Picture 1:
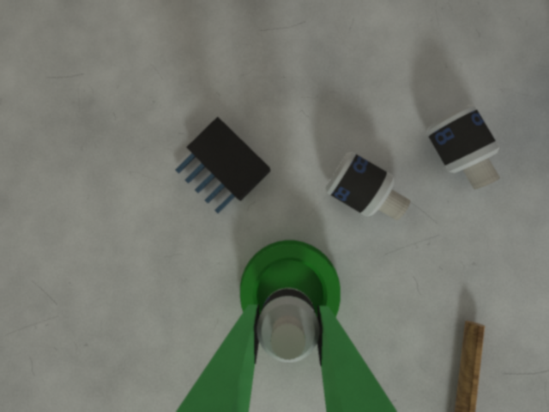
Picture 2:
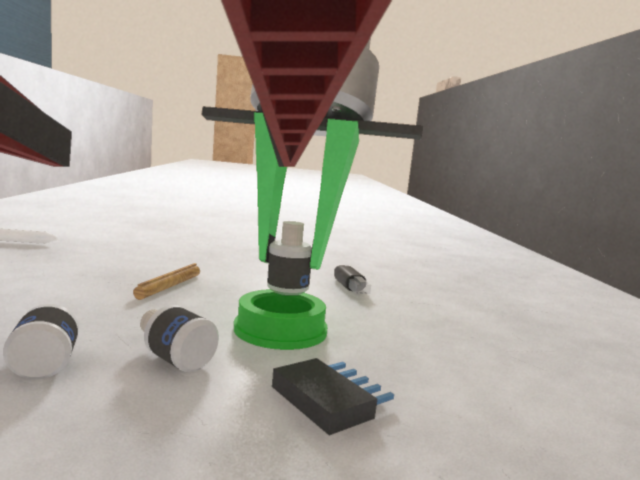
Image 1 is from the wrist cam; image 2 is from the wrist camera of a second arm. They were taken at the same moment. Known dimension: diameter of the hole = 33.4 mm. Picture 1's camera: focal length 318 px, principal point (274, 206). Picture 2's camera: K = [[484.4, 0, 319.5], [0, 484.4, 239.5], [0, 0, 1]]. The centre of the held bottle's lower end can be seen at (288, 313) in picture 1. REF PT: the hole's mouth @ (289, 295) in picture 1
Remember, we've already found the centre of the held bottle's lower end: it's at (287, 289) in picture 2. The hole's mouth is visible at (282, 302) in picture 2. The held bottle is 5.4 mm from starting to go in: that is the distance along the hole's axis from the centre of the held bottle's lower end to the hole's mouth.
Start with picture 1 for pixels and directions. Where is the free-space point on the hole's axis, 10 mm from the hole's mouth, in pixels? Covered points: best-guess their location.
(289, 299)
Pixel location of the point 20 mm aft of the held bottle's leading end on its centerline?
(288, 325)
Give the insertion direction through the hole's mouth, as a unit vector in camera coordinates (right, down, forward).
[0.05, 0.09, 0.99]
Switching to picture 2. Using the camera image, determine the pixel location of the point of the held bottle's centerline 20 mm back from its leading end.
(290, 256)
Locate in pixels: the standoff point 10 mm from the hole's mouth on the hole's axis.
(284, 285)
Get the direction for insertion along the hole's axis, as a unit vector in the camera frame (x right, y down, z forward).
[-0.09, 0.98, 0.20]
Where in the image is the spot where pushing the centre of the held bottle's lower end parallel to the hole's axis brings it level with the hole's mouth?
(287, 298)
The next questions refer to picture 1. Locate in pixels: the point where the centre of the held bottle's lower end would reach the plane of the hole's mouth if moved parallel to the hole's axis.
(288, 311)
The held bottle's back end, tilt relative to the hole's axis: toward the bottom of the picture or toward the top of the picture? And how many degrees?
0 degrees
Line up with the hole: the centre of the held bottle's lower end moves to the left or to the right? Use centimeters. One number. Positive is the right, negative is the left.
0.08
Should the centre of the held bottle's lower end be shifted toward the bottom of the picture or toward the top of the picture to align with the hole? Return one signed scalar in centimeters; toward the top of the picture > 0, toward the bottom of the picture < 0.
0.77
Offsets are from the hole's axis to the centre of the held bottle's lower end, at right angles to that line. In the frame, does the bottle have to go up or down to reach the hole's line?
It has to go up in the frame.
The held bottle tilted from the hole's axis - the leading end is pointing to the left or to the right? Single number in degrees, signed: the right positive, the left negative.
0
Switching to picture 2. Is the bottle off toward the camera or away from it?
away
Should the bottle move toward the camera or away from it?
toward
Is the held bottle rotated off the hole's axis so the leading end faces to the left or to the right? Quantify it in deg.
0 degrees
